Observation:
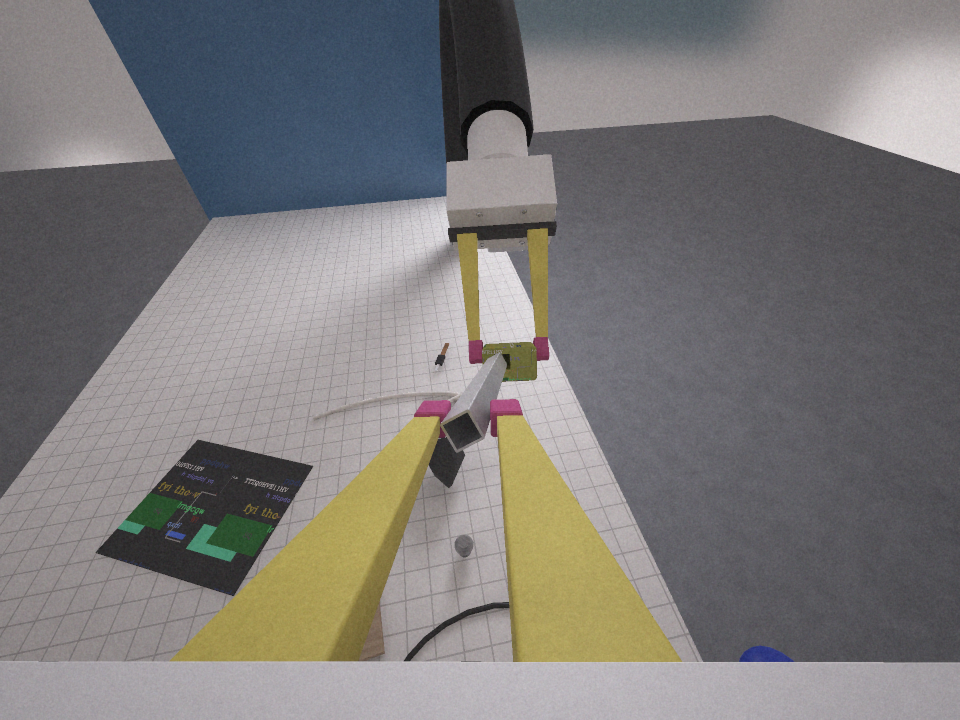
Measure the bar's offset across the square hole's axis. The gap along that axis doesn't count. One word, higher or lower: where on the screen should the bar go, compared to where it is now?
lower

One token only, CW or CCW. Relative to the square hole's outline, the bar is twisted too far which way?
CCW

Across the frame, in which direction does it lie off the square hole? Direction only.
left

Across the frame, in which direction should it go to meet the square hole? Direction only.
right

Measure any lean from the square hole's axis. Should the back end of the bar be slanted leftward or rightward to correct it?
It should be slanted rightward.

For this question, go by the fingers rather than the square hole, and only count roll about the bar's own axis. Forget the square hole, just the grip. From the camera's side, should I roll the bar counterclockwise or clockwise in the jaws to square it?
clockwise

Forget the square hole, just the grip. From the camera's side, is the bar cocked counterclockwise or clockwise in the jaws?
counterclockwise
